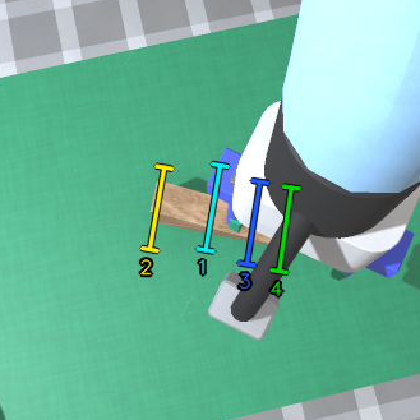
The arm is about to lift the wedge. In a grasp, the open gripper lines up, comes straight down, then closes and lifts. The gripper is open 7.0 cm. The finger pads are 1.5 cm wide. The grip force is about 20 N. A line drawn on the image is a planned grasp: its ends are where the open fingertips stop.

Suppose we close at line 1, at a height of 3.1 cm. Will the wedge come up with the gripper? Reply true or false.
false
